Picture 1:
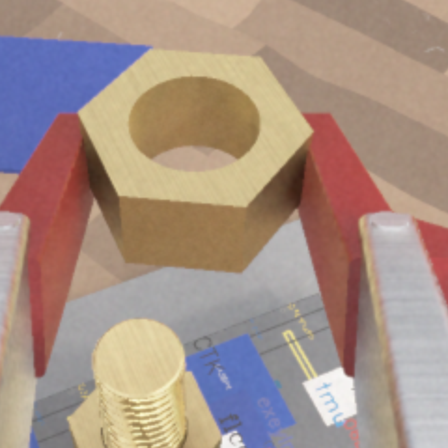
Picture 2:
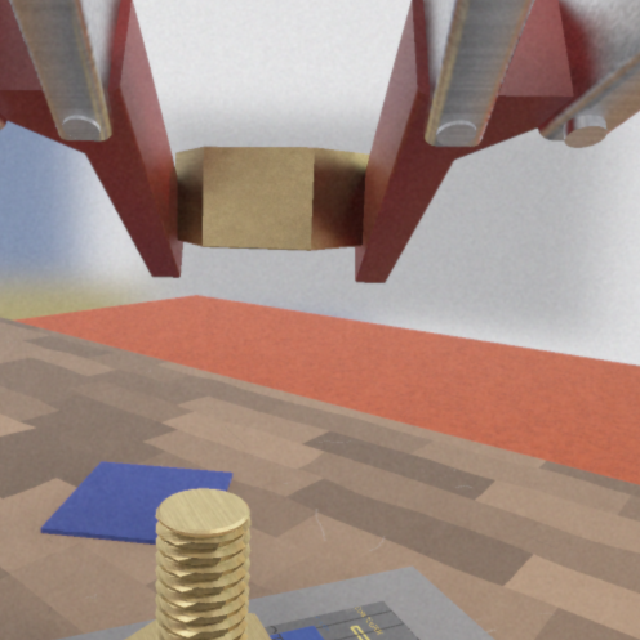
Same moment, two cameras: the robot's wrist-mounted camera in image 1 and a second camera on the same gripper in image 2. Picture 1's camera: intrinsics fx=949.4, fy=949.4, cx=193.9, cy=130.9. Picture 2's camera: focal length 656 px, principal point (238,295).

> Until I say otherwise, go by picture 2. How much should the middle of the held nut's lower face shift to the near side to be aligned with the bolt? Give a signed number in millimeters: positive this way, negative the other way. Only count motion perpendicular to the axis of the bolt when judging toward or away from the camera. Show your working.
Picture 2: bottom at (267,243), bolt at (203,508)
Picture 1: bottom at (194,191), bolt at (138,355)
Let g be the gap along the axis, d the offset away from picture 2's camera, and s the offset to the right in picture 2
s ≈ 11.8 mm
In picture 2 it looks 48.7 mm out along the axis: 0.89 g + 0.45 d - 0.02 s = 48.7
In picture 1 it looks 26.1 mm out along the axis: 0.5 g + 0.86 d - 0.05 s = 26.1
Solving: g = 55.7 mm, d = -1.3 mm
So: -1.3
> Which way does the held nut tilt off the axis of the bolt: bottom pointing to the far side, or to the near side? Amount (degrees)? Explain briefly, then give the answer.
If it were straight, the held nut would be seen about 86° from end-on
It's seen about 86° from end-on
Its top leans 86 - 86 = 0°
So: 0°
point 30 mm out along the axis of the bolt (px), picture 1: (131,274)
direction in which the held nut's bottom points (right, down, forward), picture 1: [0.00, 0.68, 0.73]
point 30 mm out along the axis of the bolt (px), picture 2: (205,367)
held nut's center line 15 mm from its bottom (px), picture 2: (269,164)
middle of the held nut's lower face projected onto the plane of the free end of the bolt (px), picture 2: (260,512)
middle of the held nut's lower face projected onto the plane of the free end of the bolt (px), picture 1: (194,358)
